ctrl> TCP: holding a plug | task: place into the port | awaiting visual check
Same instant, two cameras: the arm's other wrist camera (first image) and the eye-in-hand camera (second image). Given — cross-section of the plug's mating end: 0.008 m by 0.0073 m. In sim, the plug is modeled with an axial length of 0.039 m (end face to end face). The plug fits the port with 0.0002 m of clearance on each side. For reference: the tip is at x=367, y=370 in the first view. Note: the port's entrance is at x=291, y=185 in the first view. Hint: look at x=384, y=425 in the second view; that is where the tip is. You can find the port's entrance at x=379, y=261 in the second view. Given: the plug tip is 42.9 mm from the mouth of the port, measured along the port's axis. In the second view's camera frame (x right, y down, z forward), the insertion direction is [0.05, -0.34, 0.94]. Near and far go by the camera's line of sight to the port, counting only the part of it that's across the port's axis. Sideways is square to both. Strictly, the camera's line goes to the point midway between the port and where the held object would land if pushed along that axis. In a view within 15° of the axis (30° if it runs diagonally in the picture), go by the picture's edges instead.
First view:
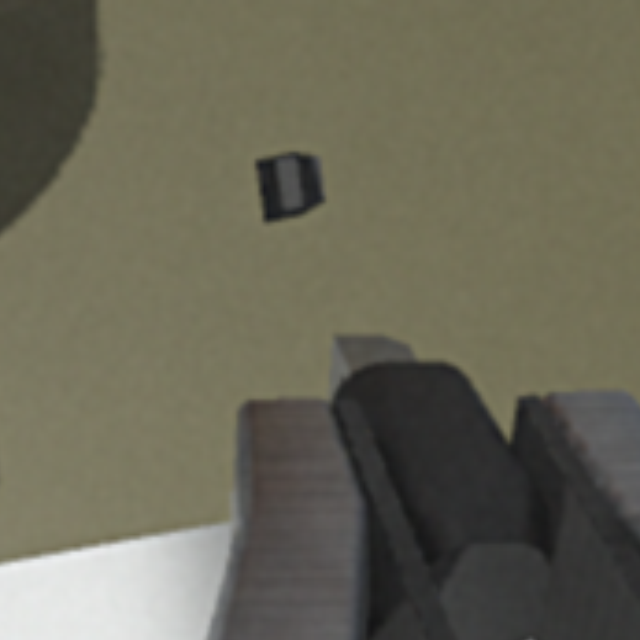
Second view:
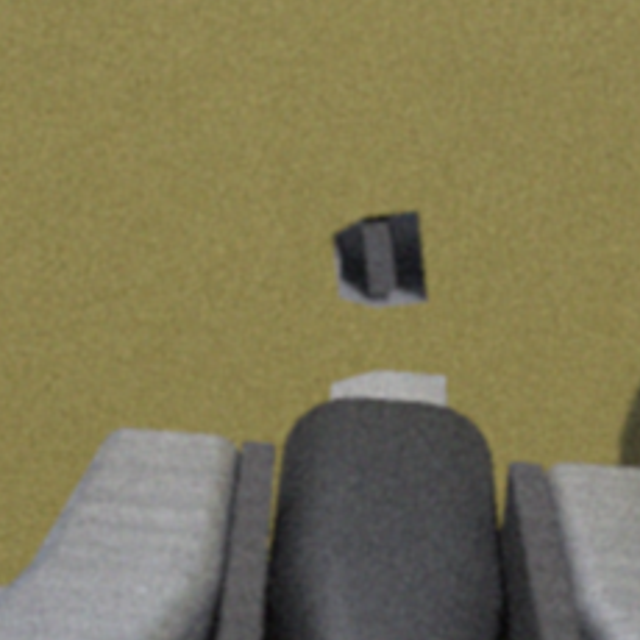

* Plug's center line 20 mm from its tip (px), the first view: x=420, y=476
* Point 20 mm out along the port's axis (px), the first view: x=321, y=252
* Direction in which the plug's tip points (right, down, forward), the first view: [-0.02, -0.50, 0.87]
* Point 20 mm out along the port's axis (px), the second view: x=383, y=341
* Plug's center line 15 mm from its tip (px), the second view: x=382, y=526
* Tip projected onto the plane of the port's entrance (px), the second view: x=376, y=233
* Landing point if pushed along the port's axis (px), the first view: x=294, y=205
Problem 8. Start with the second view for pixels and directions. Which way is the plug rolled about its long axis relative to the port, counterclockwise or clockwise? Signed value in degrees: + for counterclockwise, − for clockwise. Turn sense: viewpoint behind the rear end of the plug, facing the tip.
-11.1
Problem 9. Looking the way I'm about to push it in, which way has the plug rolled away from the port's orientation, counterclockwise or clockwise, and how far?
Clockwise, 11.1°.
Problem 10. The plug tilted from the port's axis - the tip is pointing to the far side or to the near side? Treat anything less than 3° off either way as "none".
none
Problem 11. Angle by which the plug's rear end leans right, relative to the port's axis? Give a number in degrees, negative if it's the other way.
-1.2
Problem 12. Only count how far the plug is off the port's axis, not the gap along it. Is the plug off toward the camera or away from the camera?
toward the camera
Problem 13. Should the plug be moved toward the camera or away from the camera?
away from the camera
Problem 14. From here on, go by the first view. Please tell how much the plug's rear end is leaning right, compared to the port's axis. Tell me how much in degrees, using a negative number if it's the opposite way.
1.4
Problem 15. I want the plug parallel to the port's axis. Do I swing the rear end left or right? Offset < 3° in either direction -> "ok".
ok
